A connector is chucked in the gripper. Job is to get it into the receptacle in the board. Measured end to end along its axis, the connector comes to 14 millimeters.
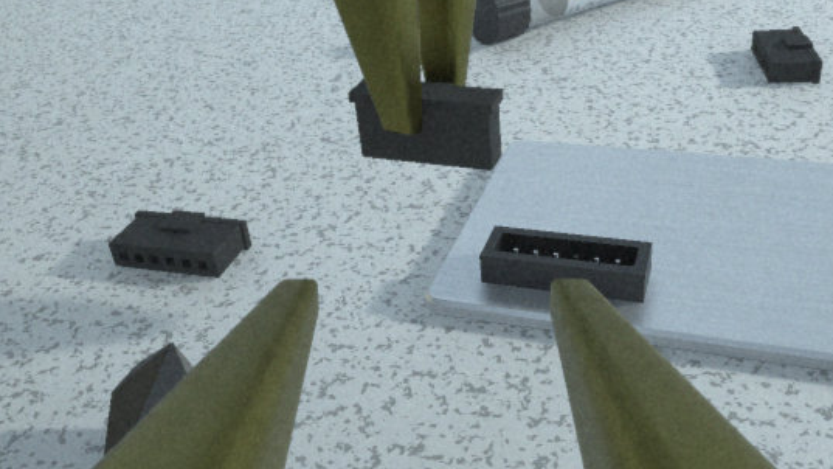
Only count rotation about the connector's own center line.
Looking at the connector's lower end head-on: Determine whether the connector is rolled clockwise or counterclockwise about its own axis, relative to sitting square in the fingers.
clockwise
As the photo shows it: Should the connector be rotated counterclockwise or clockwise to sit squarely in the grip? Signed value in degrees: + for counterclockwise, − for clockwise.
-13
